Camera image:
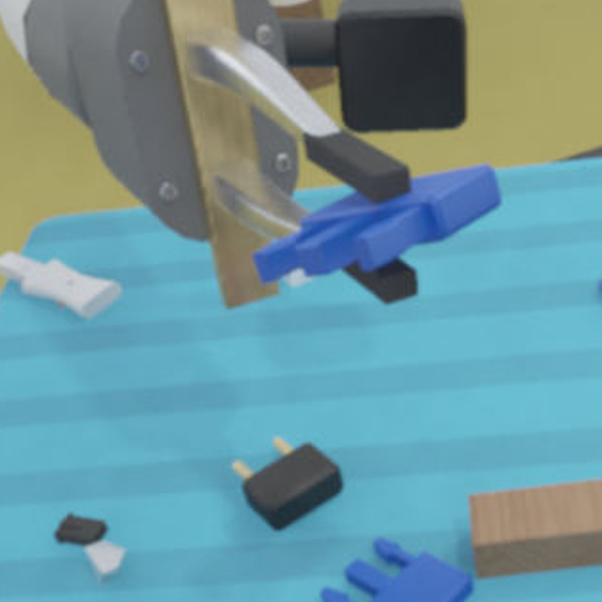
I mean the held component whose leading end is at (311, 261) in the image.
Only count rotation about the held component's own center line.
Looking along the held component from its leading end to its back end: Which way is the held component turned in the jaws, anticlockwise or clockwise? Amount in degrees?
anticlockwise, 17°
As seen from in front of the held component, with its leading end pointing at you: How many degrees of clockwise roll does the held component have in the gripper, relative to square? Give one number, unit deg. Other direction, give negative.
-17
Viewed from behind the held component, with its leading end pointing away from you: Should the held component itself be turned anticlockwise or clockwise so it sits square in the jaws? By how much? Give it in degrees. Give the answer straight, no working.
anticlockwise, 17°
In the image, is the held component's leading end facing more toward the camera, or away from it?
toward
